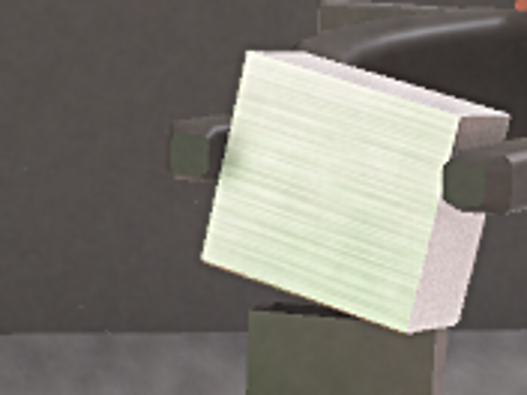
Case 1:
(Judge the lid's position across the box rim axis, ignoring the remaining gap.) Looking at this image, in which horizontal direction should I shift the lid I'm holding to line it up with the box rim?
To the right.
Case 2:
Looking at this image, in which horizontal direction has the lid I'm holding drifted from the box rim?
To the left.
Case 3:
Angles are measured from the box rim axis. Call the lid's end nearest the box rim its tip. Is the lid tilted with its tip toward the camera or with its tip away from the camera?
It's tilted 2° with its tip away from the camera.
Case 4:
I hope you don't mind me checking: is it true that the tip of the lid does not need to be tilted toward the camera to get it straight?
No
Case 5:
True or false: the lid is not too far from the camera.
True
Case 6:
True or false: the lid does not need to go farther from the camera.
False
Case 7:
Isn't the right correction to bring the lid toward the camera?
No
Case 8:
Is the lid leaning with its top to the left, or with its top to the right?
Top to the right
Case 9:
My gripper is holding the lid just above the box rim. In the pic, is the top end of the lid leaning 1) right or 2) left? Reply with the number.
1
